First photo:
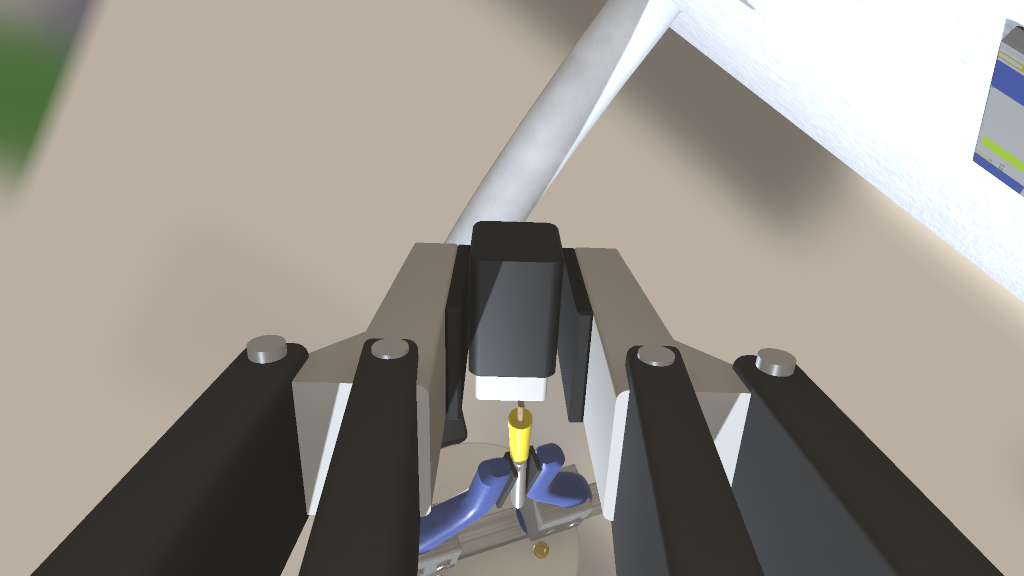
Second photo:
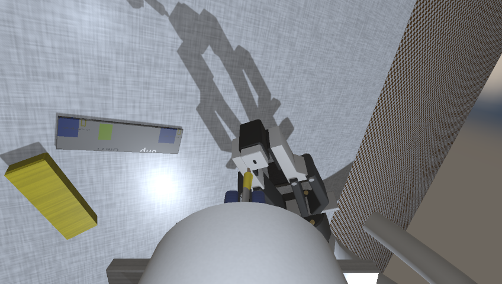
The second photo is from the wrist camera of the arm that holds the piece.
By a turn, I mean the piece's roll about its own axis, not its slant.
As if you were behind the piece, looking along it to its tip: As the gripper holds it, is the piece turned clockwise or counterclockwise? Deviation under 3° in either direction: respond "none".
counterclockwise
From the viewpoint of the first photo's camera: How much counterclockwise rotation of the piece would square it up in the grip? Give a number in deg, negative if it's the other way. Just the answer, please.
22
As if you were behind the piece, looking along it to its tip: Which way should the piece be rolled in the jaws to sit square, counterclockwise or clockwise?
clockwise
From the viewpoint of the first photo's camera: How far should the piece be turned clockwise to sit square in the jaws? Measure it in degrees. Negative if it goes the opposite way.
-22
